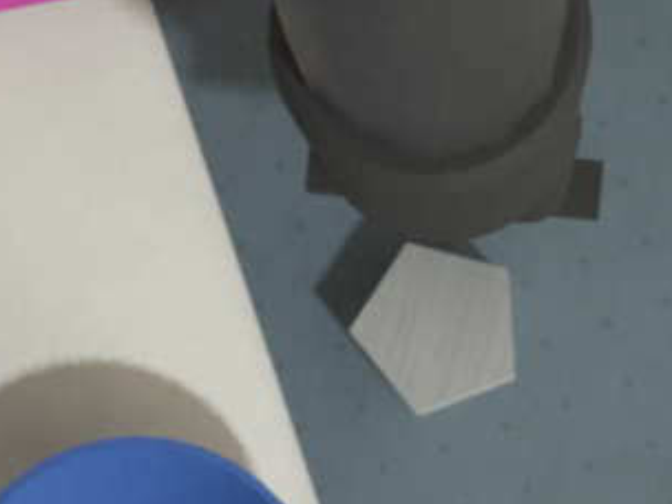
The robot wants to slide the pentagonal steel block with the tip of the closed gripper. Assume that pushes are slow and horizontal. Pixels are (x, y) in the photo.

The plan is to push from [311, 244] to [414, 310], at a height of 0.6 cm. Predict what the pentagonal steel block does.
It slides along with almost no turn.
